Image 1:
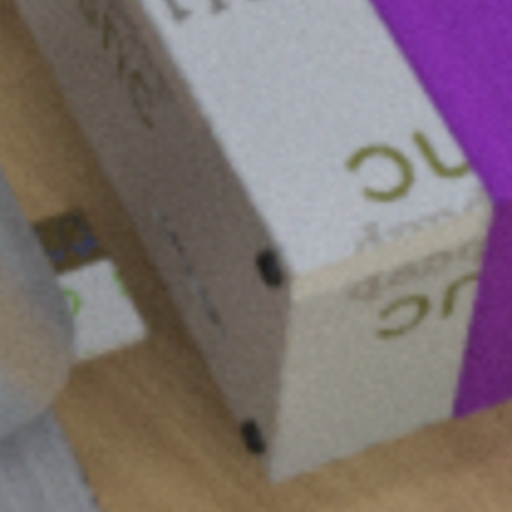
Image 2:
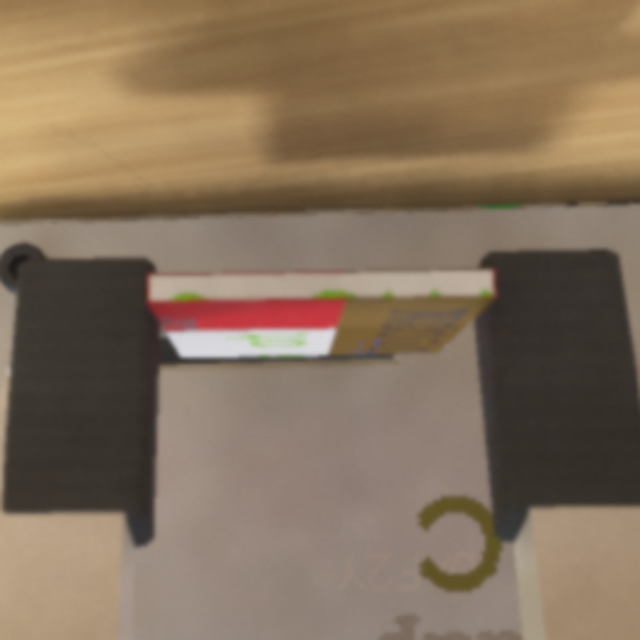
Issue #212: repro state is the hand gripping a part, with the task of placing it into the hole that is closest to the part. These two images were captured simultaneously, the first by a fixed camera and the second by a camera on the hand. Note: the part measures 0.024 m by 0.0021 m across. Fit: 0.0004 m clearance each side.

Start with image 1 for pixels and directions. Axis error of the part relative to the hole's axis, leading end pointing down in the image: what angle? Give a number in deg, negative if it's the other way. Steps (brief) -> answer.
Leading end at [113, 271]
10 mm back along its center line: [51, 293]
If it were straight, that would be at [51, 293]
The difference has a component of 0.0 px down in the image
At about 6.79 px/mm, that's 0.0 / 6.79 = 0.0 mm
Its tail end leans asin(0.0 / 10) = 0° that way
Answer: 0
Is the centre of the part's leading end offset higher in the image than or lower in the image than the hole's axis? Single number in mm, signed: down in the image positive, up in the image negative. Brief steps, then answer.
Leading end at [113, 271], hole at [187, 270]
Gap along the axis ≈ 10.5 mm
Pushed straight in, it lands at [178, 248]
Its miss has a component of 24.0 px up in the image
Scale that way ≈ 6.72 px/mm
Offset = 24.0 / 6.72 = 3.6 mm
Answer: -3.6
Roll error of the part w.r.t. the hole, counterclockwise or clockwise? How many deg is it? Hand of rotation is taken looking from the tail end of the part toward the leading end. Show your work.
Across its leading end, its midline runs from [82, 209] to [146, 334]
Matched to the hole, that would run from [82, 210] to [146, 333]
So it's rolled about 1° clockwise
Answer: 1 degree clockwise
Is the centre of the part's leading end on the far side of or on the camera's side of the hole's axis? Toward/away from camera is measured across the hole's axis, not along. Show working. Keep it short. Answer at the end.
Leading end at [113, 271], hole at [187, 270]
Gap along the axis ≈ 10.5 mm
Pushed straight in, it lands at [178, 248]
Its miss has a component of 1.4 px away from the camera
Scale that way ≈ 1.72 px/mm
Offset = 1.4 / 1.72 = 0.8 mm
Answer: Far side
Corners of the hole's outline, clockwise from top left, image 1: [154, 201], [223, 329], [222, 340], [153, 213]
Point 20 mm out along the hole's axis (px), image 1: [64, 314]
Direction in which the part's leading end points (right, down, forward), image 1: [0.92, -0.32, 0.24]
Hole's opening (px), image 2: [272, 347]
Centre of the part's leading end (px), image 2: [309, 344]
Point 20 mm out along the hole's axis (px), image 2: [271, 318]
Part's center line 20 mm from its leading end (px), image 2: [315, 311]
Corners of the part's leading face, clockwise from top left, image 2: [181, 335], [436, 331], [437, 353], [182, 357]
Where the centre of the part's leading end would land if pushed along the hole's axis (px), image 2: [306, 357]
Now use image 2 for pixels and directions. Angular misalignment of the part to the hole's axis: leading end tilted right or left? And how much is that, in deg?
0 degrees
